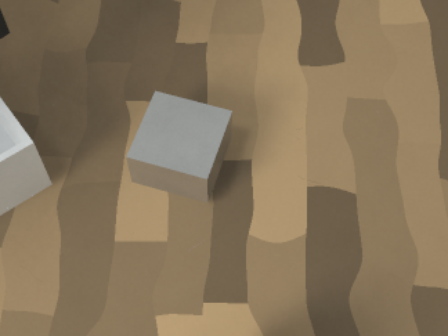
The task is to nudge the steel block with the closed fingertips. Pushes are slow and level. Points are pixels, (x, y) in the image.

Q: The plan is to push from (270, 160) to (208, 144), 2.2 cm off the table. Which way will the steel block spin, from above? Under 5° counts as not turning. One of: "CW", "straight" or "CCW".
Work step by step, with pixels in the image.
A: In the image, it goes mostly left.
The center of mass is at (181, 146). Projected to the push's height, it's at (180, 139).
The push's line passes through the center of mass.
Pushing left, through the center of mass, slides it with almost no turn.
Answer: straight
